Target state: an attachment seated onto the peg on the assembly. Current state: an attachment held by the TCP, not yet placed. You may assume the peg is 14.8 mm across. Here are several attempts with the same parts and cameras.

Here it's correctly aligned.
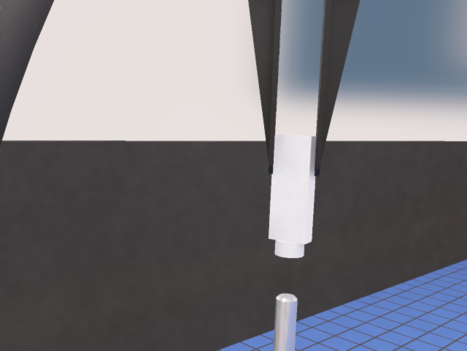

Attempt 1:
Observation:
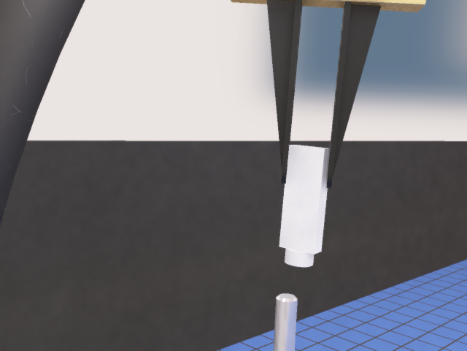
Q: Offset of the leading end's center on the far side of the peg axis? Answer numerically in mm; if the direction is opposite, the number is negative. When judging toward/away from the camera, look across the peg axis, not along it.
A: 7.5

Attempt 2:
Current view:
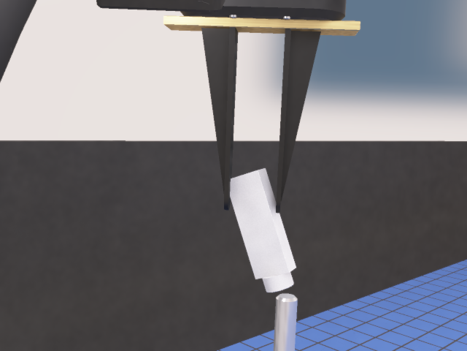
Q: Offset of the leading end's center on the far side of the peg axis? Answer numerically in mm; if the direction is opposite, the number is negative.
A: -1.2
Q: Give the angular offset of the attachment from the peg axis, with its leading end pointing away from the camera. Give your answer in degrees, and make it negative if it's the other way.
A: -5

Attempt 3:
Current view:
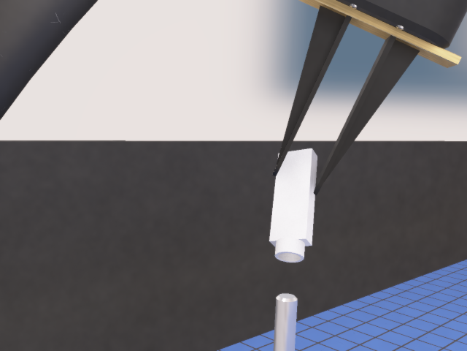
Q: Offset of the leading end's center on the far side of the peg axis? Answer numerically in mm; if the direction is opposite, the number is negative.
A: -2.6
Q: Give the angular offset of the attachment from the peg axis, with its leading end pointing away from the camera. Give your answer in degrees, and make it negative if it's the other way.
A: -35

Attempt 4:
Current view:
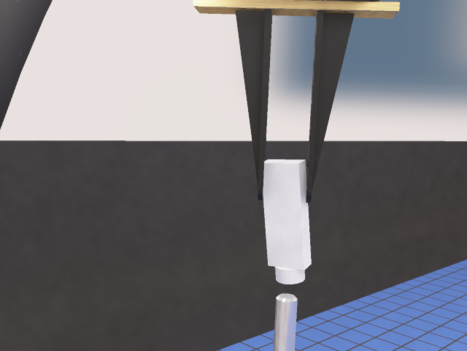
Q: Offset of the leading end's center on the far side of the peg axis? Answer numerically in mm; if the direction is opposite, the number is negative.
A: -2.6
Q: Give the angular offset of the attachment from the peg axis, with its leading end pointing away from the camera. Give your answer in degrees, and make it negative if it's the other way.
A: 6

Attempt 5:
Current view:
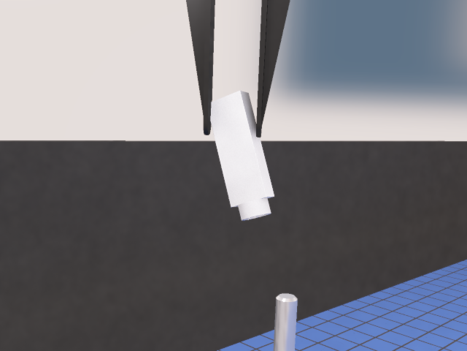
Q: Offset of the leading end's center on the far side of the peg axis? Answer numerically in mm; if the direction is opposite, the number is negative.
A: -17.9
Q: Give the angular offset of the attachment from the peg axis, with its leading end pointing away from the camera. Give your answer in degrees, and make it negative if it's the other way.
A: -13

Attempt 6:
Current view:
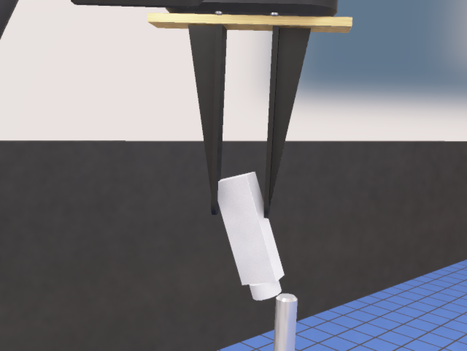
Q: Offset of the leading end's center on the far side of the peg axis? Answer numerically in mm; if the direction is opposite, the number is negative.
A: -12.9

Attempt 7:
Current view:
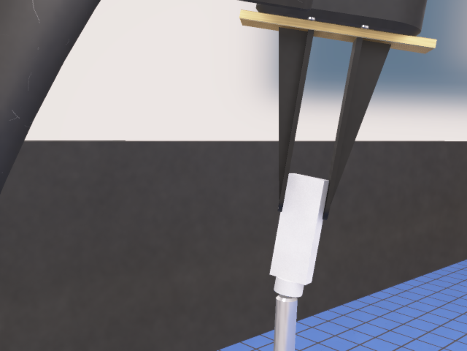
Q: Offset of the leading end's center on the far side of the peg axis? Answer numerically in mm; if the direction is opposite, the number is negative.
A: 2.3
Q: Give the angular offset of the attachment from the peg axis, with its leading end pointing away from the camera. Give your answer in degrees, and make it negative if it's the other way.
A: -2
